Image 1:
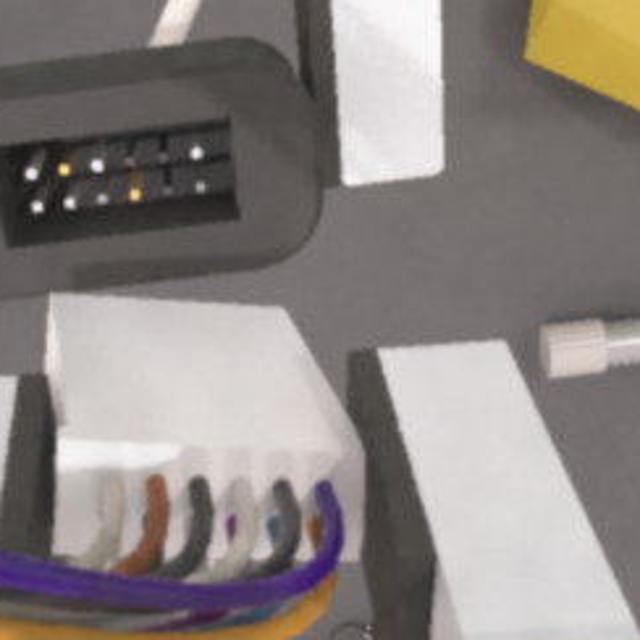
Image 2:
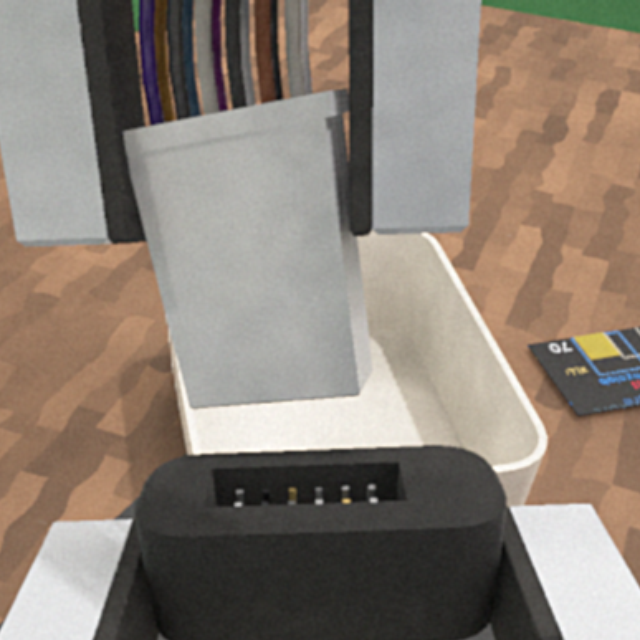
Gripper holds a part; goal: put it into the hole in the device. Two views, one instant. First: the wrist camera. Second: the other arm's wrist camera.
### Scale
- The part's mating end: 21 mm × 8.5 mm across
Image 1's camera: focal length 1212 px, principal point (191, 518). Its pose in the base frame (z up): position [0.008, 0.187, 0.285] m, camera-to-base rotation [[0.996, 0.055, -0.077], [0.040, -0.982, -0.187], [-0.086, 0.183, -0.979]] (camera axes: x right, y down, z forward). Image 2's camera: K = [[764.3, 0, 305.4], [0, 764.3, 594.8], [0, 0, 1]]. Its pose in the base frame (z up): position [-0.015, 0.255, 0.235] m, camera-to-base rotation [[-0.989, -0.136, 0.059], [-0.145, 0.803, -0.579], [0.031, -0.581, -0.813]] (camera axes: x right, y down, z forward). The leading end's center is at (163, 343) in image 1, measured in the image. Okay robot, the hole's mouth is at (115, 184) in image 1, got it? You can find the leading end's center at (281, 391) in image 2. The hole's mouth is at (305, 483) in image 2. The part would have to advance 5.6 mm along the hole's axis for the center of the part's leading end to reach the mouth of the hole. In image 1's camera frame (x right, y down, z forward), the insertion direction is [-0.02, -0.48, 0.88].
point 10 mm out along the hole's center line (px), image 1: (111, 213)
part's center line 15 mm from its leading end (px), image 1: (187, 416)
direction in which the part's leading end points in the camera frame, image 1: [-0.15, -0.51, 0.85]
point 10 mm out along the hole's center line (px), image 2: (301, 397)
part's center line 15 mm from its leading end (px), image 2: (257, 259)
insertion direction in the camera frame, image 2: [0.04, 0.81, 0.59]
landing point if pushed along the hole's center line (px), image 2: (284, 434)
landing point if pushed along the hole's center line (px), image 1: (163, 323)

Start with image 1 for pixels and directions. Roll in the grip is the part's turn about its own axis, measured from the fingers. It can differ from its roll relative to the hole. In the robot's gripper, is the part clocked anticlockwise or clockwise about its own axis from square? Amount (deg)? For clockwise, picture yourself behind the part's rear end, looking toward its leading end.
11° clockwise

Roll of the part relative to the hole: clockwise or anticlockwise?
clockwise

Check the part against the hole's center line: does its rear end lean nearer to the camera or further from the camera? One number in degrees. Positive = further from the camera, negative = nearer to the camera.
+2

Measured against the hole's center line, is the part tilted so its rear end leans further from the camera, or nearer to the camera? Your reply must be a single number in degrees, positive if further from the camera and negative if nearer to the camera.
+2

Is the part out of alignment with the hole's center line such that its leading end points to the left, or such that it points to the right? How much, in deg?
8° left

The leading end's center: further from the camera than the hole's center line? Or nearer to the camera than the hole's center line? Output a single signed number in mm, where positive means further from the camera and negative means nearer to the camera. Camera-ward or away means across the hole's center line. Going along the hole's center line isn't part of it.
+13

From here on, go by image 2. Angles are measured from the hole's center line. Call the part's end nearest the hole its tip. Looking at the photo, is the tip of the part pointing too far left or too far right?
It's pointing too far right.

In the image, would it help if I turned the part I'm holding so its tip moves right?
No

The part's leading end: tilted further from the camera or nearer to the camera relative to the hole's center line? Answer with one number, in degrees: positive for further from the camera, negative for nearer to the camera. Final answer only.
-4

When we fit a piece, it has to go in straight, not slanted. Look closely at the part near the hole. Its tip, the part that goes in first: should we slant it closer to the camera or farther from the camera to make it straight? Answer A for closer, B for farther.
B
